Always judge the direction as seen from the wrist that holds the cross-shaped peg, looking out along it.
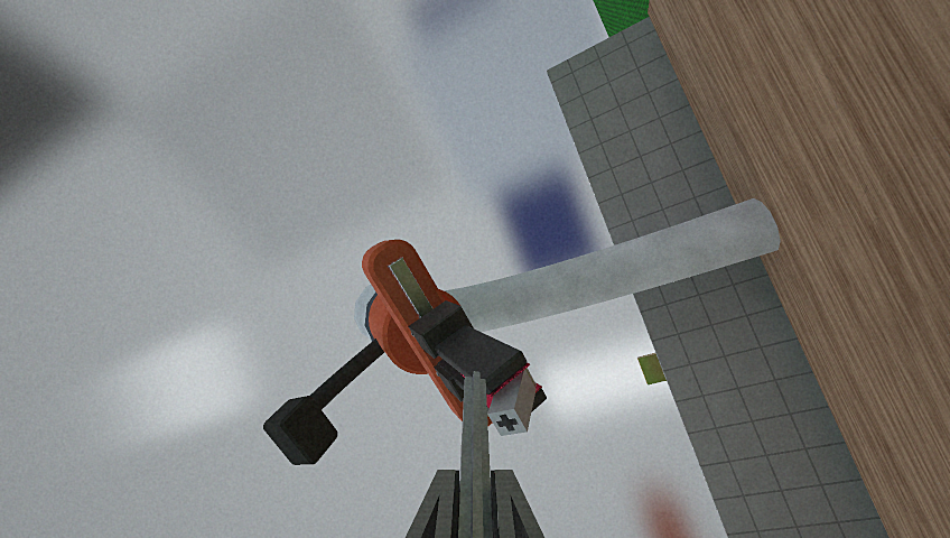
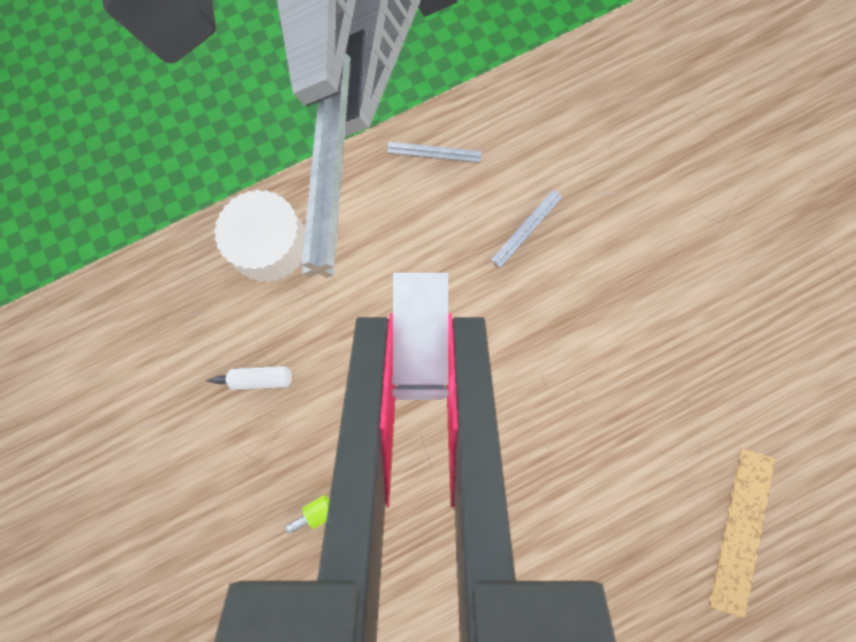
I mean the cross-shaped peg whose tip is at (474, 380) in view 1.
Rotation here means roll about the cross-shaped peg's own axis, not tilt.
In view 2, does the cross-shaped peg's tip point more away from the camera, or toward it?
Toward
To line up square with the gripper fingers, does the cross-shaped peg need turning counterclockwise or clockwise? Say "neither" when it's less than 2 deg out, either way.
Counterclockwise
